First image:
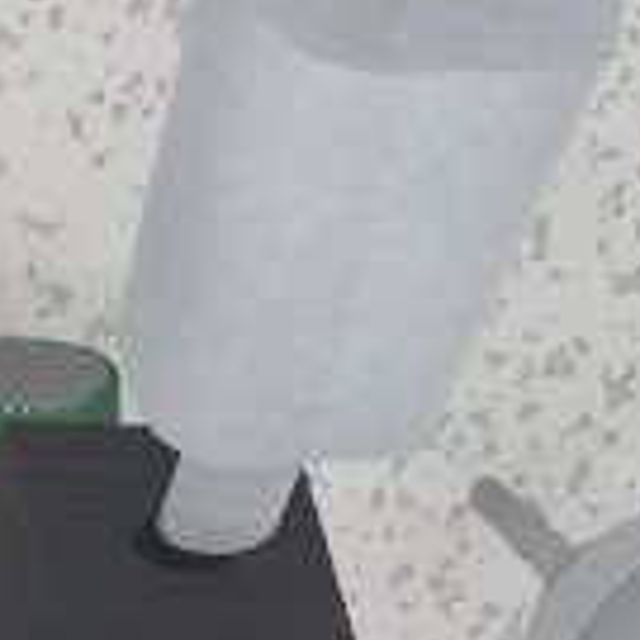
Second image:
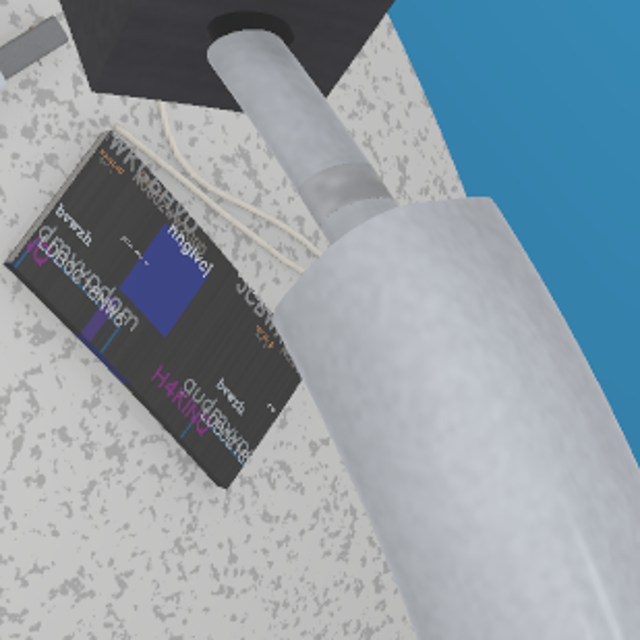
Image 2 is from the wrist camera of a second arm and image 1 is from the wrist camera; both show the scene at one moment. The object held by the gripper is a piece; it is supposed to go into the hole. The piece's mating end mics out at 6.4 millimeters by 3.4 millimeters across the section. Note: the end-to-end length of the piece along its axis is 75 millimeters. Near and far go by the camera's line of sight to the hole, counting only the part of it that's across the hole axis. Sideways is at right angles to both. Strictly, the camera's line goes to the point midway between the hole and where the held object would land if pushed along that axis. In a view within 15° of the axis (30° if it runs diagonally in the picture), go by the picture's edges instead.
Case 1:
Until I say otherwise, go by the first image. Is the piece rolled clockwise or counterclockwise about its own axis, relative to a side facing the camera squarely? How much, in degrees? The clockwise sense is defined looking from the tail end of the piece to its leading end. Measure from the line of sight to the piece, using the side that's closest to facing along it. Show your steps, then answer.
Across its leading end, its midline runs from (158, 529) to (273, 521)
Square to the camera, that would run from (160, 502) to (272, 549)
So it's rolled about 30° counterclockwise
Final answer: 30° counterclockwise

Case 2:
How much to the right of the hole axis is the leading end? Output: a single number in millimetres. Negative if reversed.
0.8

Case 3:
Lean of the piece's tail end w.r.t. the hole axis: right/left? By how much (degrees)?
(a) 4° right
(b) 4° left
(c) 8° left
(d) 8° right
c

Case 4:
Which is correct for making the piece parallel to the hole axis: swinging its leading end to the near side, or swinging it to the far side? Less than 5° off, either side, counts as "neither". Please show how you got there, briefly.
Leading end at (216, 525)
30 mm back along its center line: (348, 169)
If it were straight, that would be at (489, 149)
The difference has a component of 84.5 px to the near side
At about 14.34 px/mm, that's 84.5 / 14.34 = 5.9 mm
Its tail end leans asin(5.9 / 30) = 11° that way, so its leading end points to the far side
Final answer: Near side

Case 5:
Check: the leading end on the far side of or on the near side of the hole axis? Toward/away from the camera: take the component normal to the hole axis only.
Far side

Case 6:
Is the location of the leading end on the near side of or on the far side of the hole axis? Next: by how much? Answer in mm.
0.9 mm to the far side

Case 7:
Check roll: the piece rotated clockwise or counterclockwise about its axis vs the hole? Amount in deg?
2° clockwise
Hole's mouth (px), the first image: (185, 541)
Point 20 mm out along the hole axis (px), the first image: (352, 310)
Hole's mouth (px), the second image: (251, 33)
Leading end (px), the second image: (244, 48)
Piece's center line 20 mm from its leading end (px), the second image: (422, 324)
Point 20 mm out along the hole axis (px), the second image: (362, 311)
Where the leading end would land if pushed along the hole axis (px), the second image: (236, 30)
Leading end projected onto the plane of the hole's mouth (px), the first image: (204, 541)
